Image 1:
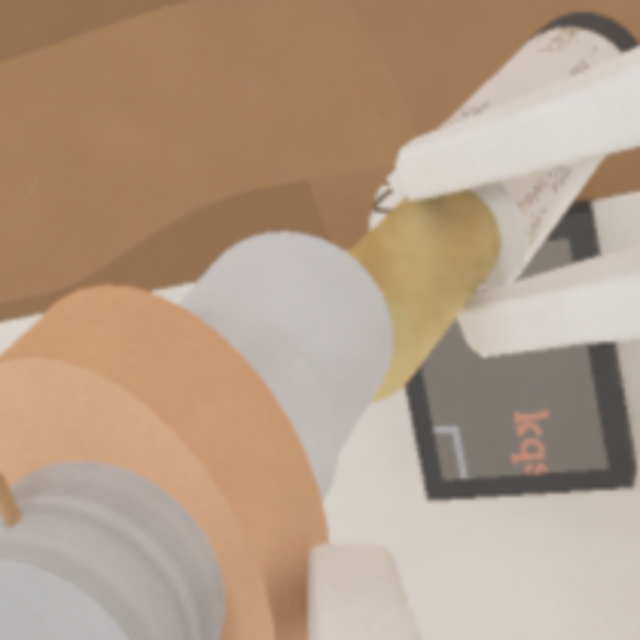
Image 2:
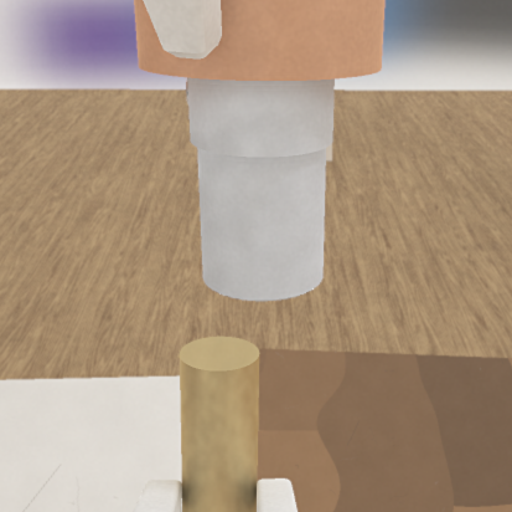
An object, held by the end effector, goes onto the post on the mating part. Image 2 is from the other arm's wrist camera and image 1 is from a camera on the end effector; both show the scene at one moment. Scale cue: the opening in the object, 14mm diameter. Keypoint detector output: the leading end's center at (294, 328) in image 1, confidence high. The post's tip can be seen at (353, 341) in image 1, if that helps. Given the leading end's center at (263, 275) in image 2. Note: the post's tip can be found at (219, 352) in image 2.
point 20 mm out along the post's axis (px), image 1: (281, 425)
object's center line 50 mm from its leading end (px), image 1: (83, 605)
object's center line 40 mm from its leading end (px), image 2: (260, 15)
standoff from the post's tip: 14.8 mm
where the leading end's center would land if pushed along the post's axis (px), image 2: (261, 359)
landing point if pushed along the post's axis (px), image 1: (347, 272)

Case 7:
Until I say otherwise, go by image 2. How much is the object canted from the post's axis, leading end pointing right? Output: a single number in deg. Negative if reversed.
2

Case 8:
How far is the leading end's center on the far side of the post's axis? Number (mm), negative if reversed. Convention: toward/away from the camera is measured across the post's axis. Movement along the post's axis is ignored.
-2.5

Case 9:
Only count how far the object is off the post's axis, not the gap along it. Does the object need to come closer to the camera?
No.

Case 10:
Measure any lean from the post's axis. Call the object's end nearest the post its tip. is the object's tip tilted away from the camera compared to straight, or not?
yes
